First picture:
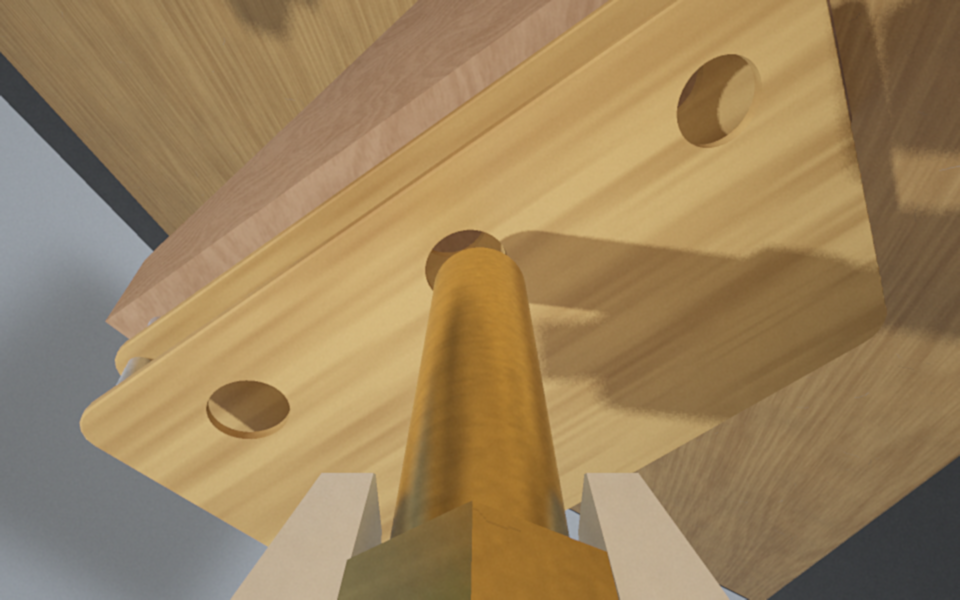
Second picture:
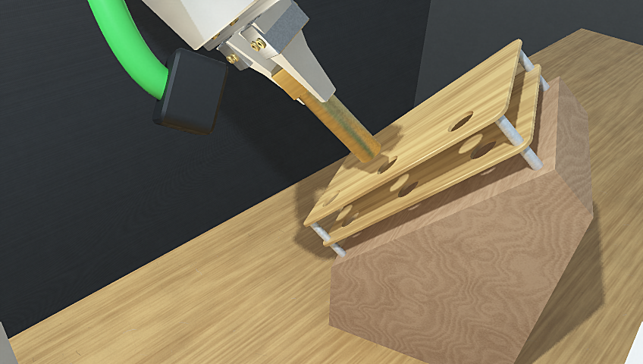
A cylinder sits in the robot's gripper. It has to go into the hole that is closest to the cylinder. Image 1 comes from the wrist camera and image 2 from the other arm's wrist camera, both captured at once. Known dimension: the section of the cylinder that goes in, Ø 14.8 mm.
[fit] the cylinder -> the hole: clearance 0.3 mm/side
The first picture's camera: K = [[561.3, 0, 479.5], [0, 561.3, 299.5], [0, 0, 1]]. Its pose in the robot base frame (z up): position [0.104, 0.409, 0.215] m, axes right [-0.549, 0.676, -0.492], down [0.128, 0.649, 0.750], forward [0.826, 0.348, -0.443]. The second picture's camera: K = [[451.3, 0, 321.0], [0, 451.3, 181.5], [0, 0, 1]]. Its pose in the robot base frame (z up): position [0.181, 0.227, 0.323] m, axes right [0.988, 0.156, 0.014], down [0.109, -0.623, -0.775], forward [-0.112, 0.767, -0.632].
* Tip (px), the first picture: (479,290)
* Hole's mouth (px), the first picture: (467,268)
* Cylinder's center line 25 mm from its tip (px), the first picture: (479,378)
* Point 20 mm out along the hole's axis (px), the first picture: (490,331)
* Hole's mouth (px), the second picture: (387,165)
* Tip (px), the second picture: (370,152)
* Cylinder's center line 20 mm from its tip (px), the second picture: (348,129)
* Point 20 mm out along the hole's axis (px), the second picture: (364,139)
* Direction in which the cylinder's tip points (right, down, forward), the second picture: [0.67, 0.62, 0.40]
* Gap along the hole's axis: 12.0 mm
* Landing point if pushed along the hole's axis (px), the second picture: (384,168)
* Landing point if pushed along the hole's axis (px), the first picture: (466,255)

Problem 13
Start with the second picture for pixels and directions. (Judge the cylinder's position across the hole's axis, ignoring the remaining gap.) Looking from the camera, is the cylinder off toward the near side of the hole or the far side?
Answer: Near side

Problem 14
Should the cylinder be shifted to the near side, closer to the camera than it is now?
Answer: No

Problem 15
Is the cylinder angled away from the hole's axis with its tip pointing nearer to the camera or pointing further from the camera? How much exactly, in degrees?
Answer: Further, 13 degrees

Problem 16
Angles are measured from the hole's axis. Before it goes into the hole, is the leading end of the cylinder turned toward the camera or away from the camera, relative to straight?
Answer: away

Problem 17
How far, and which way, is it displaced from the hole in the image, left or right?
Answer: 2.3 mm left
